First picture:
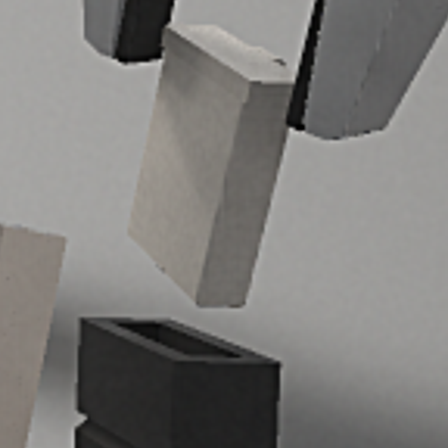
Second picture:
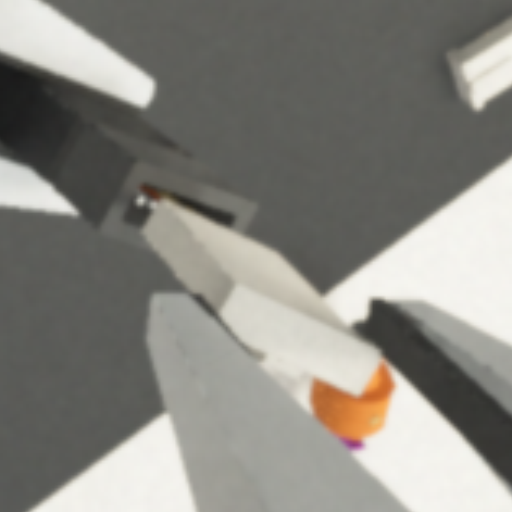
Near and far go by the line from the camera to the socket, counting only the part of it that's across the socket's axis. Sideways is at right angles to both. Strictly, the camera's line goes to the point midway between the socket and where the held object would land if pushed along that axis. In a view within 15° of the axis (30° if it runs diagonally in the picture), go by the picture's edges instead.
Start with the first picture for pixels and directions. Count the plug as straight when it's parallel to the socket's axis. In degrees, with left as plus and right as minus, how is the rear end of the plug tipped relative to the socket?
-9°
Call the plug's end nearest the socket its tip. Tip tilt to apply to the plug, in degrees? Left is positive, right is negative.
-9°
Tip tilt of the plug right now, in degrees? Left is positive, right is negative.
+9°
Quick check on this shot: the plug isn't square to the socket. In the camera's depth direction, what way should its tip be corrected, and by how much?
Toward the camera, 16°
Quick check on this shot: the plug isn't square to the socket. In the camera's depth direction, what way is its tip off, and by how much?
Away from the camera, 16°
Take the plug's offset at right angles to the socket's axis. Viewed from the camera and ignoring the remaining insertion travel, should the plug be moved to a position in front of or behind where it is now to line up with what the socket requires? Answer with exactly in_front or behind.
behind
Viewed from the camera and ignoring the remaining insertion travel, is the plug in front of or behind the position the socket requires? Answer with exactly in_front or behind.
in_front
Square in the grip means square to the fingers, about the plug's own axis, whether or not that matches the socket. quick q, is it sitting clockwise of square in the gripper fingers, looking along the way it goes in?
yes
